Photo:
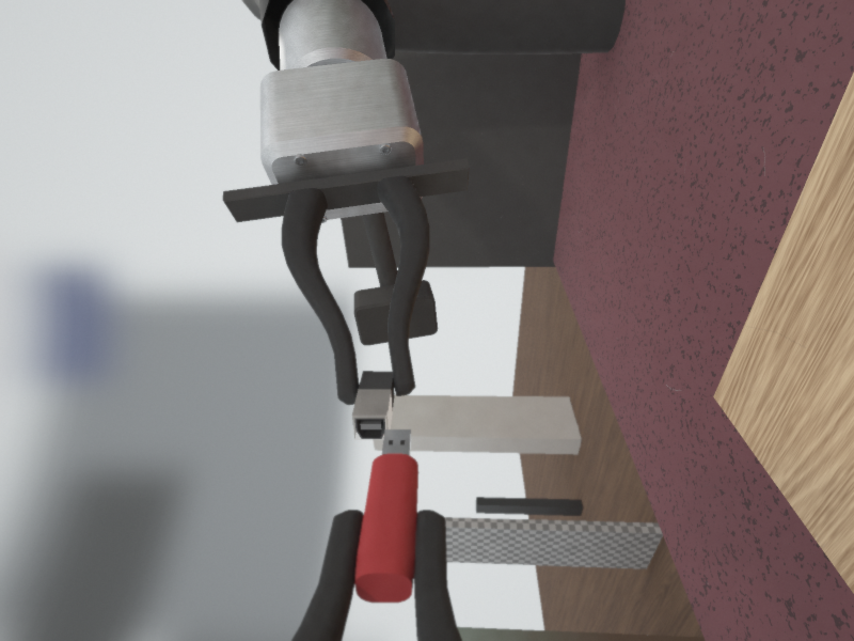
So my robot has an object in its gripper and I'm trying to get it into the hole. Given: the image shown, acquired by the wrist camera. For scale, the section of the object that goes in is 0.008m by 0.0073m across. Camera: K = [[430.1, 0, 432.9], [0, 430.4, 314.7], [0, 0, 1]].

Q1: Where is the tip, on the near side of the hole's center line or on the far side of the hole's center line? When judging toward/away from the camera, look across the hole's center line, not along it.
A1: Far side
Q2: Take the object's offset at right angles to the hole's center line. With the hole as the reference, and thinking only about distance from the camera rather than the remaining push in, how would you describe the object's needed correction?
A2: Closer to the camera
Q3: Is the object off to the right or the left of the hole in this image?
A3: The right
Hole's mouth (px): [370, 428]
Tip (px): [398, 437]
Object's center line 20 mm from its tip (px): [393, 491]
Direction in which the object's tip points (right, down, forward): [0.00, -0.47, 0.88]
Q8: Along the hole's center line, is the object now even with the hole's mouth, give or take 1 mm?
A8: Yes
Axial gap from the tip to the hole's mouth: 0.6 mm
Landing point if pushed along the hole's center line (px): [398, 436]
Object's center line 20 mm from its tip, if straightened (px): [393, 491]
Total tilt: 0°
